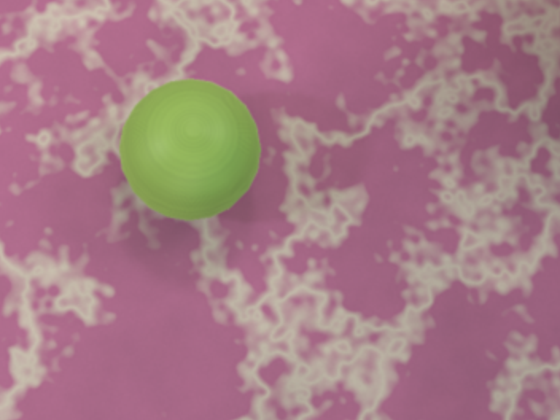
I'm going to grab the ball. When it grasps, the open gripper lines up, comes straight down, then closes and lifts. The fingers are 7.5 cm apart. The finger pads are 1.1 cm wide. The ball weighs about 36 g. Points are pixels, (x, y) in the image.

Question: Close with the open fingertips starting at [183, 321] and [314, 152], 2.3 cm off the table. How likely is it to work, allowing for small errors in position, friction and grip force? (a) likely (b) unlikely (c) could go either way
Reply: b
